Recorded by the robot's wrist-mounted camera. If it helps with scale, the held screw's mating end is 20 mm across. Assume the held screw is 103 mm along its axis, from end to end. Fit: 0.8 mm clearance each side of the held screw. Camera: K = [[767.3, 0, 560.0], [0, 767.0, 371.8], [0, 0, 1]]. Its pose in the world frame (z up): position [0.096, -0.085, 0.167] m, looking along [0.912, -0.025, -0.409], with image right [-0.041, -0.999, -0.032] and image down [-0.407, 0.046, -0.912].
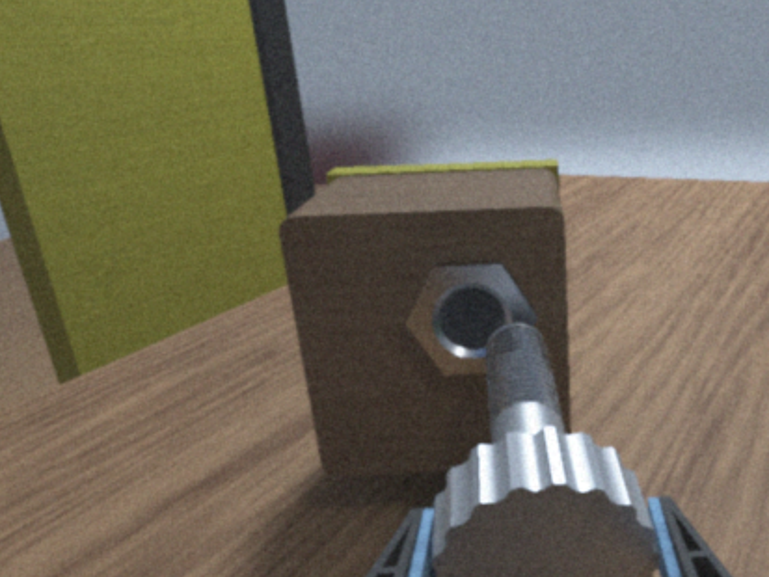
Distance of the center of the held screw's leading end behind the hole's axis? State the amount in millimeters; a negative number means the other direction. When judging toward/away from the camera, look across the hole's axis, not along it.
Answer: 6.8
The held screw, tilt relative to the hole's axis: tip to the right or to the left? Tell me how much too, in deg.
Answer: 5° left
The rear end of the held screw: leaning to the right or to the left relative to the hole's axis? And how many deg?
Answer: 5° right
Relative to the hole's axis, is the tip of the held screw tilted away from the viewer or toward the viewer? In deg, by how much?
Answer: 5° toward
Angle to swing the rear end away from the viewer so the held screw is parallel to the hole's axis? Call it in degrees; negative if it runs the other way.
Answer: -5
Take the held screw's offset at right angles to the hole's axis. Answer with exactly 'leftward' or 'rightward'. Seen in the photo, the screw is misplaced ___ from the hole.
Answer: rightward
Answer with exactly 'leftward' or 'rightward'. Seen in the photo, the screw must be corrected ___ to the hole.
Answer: leftward
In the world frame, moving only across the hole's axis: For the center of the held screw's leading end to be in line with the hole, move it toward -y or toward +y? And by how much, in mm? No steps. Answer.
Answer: 13.7 mm +y
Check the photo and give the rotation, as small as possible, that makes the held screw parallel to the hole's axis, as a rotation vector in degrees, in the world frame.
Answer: [0, 5, -4]
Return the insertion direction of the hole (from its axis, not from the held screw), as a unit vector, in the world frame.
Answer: [1.00, 0.00, 0.00]
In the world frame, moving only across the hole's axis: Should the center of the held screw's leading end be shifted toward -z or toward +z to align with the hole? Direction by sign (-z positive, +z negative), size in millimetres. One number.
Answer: -9.2
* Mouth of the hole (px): [471, 321]
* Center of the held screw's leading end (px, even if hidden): [516, 349]
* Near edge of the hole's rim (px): [474, 289]
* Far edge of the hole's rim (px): [469, 352]
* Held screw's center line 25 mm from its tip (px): [521, 388]
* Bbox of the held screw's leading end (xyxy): [488, 323, 543, 373]
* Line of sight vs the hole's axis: 21°
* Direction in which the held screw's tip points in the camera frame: [-0.11, -0.48, 0.87]
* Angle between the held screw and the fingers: 8°
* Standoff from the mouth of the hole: 2.9 mm
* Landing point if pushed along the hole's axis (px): [516, 345]
